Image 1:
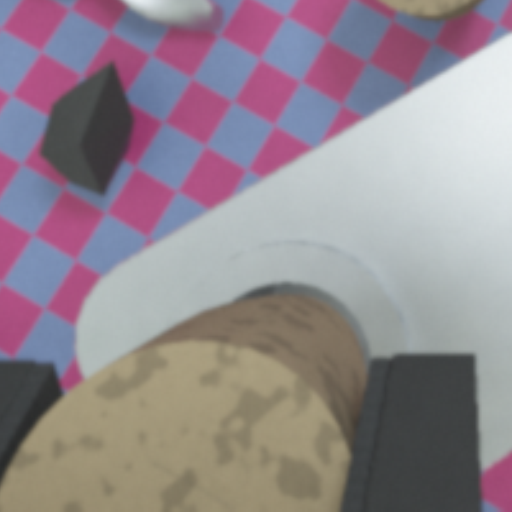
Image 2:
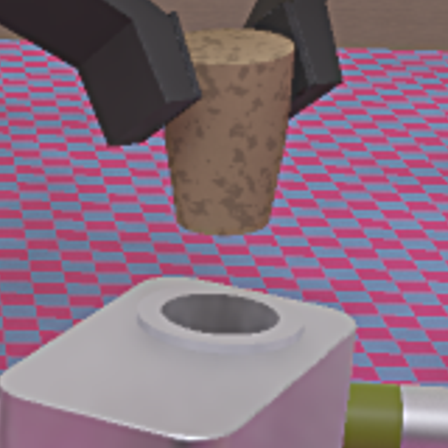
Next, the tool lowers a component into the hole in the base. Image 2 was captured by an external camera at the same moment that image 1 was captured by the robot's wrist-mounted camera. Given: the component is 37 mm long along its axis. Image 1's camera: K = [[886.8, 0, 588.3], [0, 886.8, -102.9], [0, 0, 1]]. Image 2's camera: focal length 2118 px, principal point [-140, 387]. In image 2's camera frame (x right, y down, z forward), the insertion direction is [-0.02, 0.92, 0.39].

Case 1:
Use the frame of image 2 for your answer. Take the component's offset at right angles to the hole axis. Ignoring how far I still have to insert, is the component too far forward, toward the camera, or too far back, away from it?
It's too far forward.
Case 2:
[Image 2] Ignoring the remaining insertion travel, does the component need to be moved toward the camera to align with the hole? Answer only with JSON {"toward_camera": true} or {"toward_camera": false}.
{"toward_camera": false}
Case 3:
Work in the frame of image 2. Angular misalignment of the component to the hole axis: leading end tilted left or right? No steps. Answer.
Right
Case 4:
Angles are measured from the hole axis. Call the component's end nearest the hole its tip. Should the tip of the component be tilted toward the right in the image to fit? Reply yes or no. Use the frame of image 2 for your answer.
no
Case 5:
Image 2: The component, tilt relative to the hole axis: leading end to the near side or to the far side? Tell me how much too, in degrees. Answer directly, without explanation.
Far side, 3 degrees
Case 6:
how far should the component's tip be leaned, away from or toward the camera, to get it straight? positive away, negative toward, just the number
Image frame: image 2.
-3°
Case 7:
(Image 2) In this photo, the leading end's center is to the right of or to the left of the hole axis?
Left
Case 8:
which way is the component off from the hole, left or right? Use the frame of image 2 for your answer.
left
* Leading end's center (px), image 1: [279, 383]
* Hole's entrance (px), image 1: [279, 380]
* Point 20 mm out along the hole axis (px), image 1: [230, 432]
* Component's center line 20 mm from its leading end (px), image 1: [234, 449]
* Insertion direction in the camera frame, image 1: [-0.05, 0.23, 0.97]
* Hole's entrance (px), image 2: [220, 313]
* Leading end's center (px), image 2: [222, 219]
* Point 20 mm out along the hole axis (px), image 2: [228, 225]
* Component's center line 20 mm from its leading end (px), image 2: [225, 127]
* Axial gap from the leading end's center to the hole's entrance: 23.9 mm
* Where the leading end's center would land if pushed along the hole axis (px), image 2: [213, 327]
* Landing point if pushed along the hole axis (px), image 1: [328, 331]
